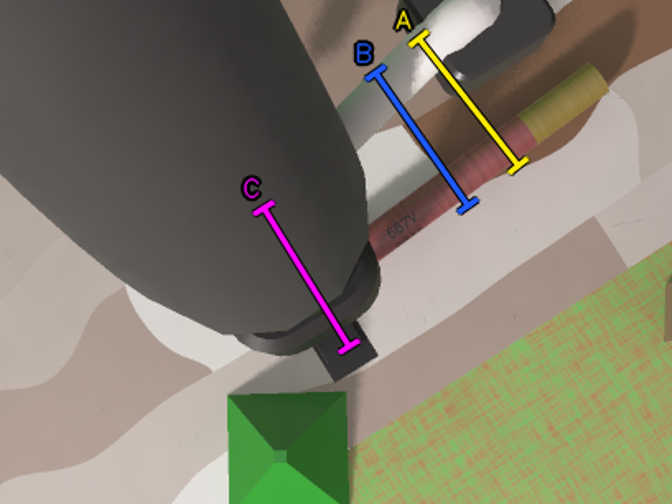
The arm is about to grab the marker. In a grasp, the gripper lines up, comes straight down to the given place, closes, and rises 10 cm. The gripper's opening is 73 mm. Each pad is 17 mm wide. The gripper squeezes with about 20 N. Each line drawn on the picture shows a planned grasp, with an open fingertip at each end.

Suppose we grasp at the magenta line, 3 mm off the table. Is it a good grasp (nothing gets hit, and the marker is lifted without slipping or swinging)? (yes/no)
no
